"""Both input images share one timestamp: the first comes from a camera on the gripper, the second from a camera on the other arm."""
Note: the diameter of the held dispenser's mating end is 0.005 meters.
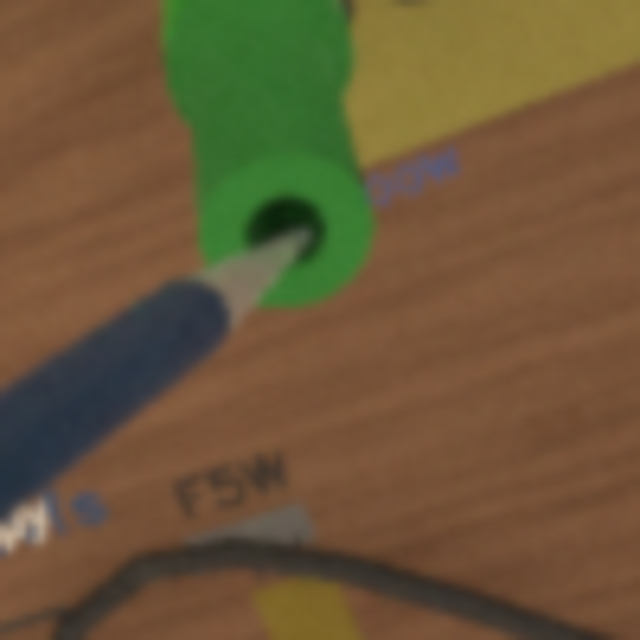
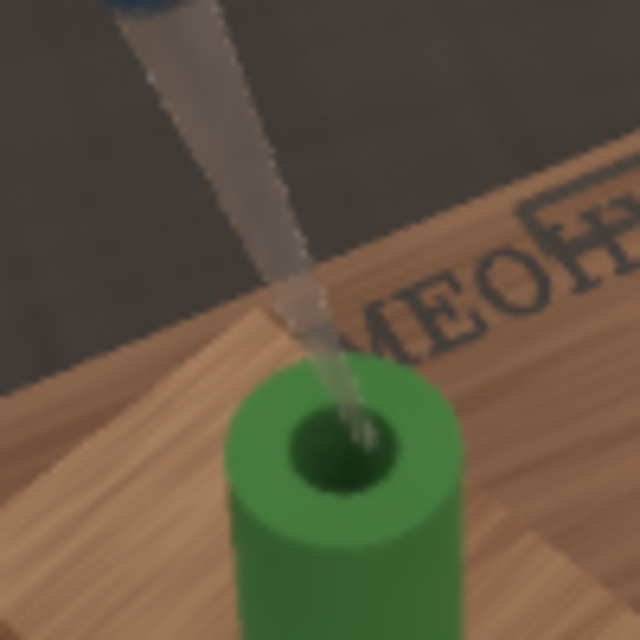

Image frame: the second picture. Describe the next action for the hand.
Swing the held dispenser's tail end 17° right and 13° towards the camera, pivoting on its leading end. Move the held dispenser 1.3 mm left. Then push it straight in.
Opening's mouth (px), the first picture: [285, 232]
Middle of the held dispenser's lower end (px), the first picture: [303, 236]
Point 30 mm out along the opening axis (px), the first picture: [313, 414]
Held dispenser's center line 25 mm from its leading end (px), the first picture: [220, 295]
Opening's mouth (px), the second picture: [343, 448]
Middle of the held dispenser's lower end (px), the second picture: [367, 445]
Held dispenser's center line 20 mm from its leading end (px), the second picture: [241, 171]
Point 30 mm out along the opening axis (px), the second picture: [327, 89]
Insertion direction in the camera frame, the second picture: [0.00, 0.57, 0.82]
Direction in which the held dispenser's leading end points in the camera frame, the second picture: [0.31, 0.69, 0.65]
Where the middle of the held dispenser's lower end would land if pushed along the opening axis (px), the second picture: [367, 449]
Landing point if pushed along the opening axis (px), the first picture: [302, 234]
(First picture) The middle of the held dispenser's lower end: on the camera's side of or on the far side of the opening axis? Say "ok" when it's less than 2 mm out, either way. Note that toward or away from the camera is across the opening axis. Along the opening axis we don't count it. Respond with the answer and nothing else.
ok
